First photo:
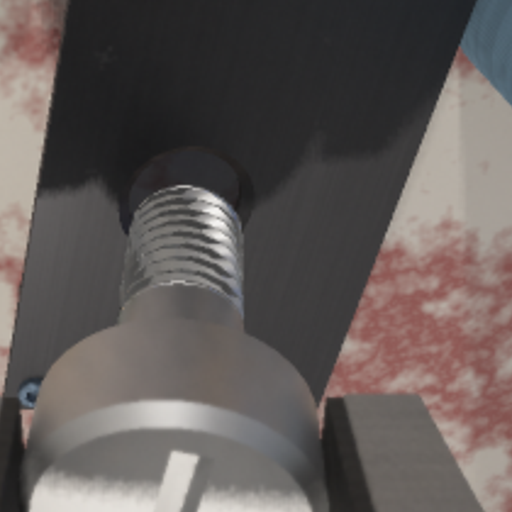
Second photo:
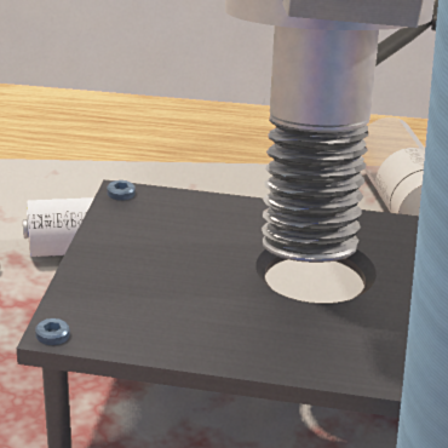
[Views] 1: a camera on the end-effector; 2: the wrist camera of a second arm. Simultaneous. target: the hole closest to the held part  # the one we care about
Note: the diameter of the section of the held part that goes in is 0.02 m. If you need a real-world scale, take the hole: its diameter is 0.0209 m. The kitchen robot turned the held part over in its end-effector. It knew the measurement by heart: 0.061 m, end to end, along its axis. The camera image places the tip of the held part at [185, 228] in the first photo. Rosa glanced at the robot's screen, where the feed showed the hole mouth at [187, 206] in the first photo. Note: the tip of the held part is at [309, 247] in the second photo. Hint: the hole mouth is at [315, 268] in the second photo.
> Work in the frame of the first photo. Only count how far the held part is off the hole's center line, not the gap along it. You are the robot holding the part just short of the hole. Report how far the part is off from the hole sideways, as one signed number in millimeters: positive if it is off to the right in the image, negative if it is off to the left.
-1.5 mm
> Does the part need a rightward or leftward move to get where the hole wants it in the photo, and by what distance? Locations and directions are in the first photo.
Rightward, 1.5 mm
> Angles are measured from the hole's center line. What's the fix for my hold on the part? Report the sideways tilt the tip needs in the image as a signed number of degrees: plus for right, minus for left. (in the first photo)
-12°
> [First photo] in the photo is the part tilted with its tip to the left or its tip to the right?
right
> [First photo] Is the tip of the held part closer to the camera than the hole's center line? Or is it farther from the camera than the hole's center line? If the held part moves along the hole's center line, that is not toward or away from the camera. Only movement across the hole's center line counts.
farther
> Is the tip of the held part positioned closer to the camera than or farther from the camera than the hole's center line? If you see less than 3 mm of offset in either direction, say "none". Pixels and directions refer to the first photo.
none
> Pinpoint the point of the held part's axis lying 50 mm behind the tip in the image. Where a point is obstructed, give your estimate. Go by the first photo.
[174, 454]
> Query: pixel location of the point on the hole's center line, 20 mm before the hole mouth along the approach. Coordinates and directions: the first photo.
[209, 275]
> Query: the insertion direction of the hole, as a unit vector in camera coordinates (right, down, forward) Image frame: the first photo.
[-0.14, -0.50, 0.85]
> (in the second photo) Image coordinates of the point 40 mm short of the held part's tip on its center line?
[325, 42]
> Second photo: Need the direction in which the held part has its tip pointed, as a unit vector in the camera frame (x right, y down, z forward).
[-0.02, 0.87, 0.49]
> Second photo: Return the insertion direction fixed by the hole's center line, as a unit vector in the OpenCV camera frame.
[-0.02, 0.75, 0.66]
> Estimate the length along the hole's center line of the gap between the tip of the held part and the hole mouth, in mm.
4.5 mm
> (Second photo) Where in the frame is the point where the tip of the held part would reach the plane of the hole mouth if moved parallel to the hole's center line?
[307, 265]
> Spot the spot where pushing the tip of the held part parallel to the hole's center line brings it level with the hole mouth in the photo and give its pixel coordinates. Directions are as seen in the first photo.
[181, 214]
